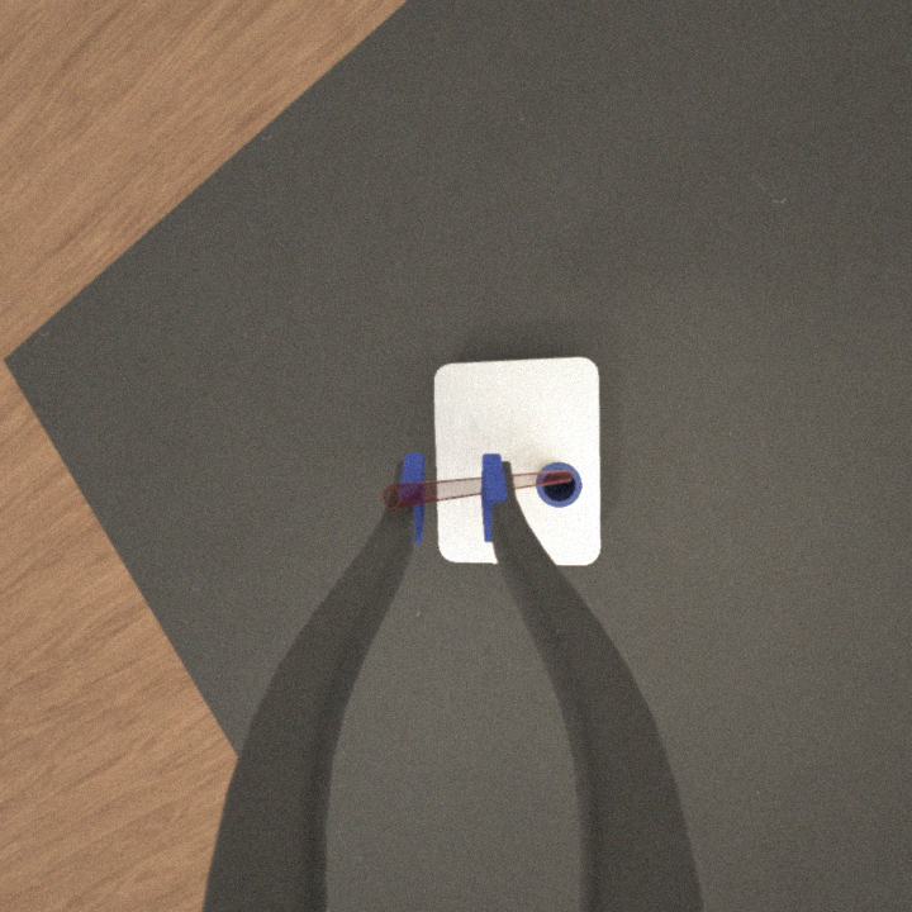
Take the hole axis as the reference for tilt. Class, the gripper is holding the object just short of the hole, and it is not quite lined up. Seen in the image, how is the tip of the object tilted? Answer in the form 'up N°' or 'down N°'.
down 2.9°

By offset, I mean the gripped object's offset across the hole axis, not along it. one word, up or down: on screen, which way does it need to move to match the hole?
down

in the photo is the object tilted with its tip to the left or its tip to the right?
right

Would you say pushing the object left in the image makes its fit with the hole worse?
No
